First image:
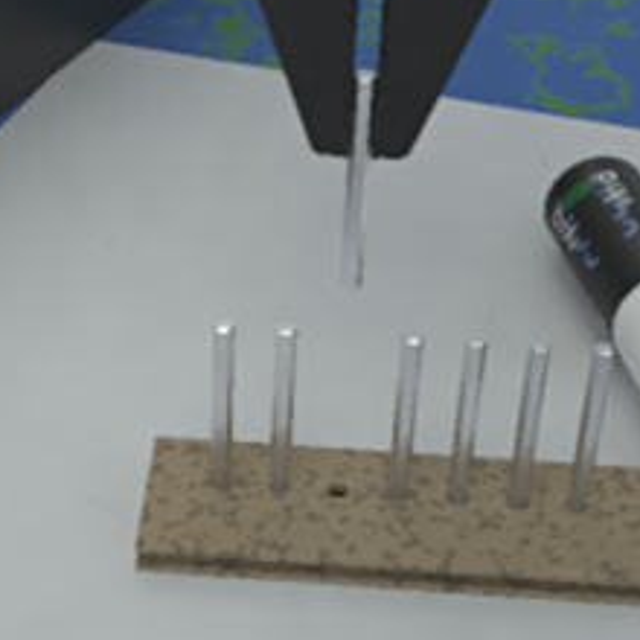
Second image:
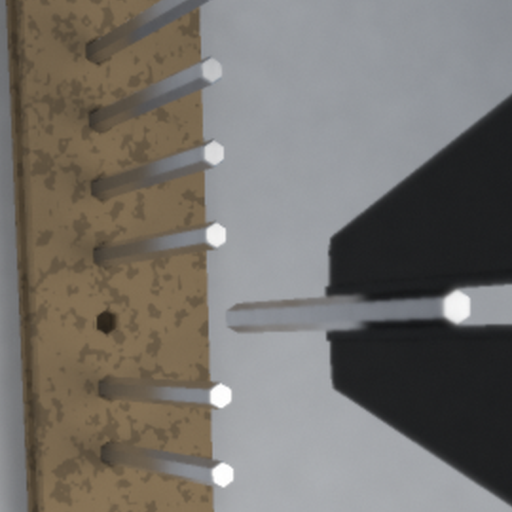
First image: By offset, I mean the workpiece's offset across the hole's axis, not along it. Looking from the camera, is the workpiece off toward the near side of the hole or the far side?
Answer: Far side
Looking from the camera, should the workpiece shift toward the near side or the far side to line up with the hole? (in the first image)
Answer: Near side
